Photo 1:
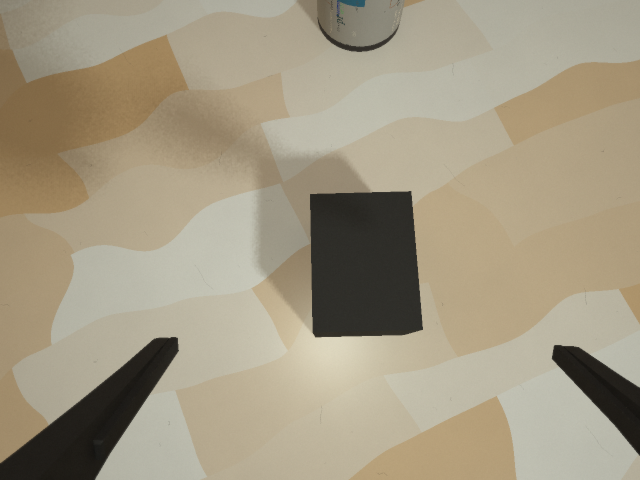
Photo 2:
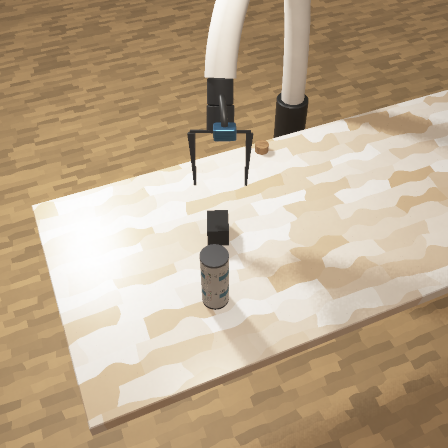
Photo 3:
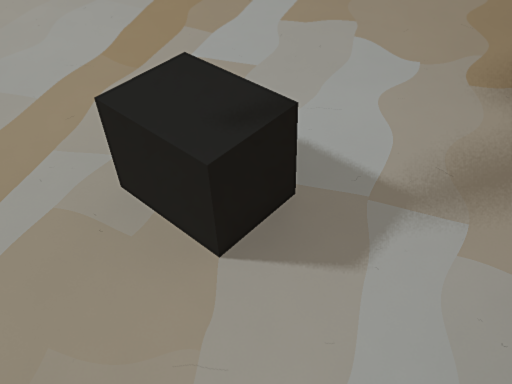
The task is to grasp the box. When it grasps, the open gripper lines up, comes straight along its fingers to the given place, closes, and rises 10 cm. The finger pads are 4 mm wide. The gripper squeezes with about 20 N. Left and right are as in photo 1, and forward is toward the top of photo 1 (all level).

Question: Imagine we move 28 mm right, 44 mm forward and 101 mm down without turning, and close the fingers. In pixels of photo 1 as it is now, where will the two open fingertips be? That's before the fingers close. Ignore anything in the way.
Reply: (302, 263) and (496, 266)

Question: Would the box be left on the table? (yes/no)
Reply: no
